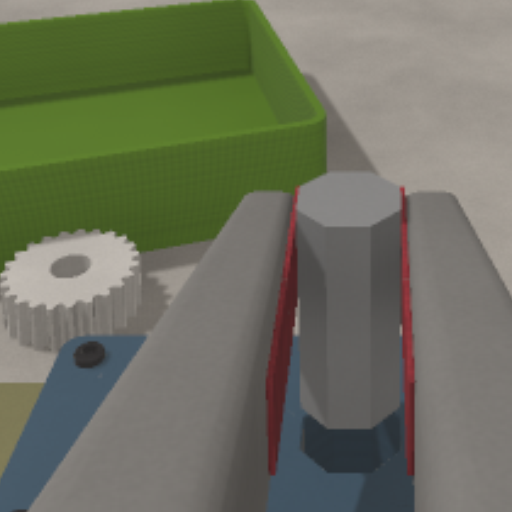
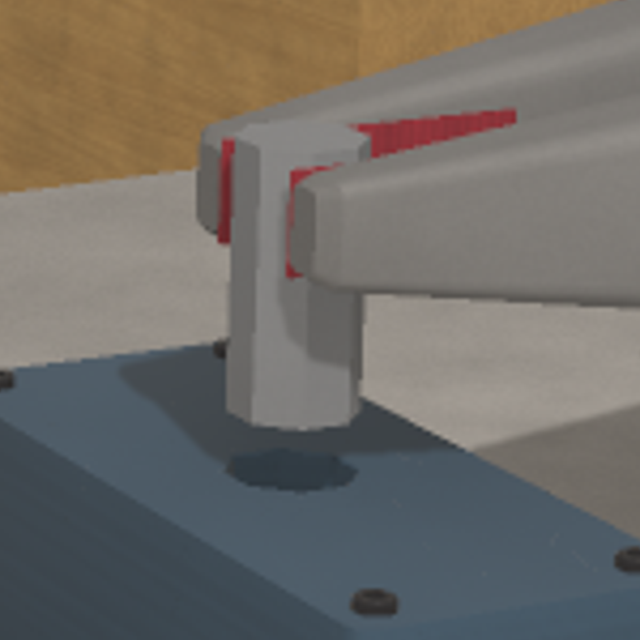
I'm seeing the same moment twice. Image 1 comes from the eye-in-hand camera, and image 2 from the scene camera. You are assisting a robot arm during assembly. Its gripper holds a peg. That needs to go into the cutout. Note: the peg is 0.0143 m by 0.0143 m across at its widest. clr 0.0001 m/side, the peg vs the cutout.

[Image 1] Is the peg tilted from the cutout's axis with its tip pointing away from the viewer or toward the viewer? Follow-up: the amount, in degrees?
0°
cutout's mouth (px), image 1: [351, 432]
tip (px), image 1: [350, 392]
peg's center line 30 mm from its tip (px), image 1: [349, 209]
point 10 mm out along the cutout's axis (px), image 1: [350, 375]
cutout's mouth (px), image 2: [290, 469]
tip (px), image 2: [292, 409]
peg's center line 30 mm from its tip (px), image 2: [302, 152]
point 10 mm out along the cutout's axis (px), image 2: [293, 385]
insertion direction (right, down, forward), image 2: [-0.02, 0.98, 0.18]
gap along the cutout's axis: 7.1 mm
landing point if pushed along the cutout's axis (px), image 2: [290, 469]
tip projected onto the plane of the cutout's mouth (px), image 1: [351, 432]
